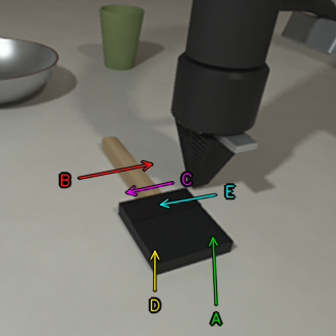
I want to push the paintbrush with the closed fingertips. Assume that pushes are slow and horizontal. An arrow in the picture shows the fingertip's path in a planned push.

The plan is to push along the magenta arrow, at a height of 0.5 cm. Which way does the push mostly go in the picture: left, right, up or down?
left

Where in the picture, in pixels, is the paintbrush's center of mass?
(155, 203)

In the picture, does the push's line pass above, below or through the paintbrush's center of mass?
Above it

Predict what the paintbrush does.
It slides, and turns counterclockwise by about 25° (seen from above).
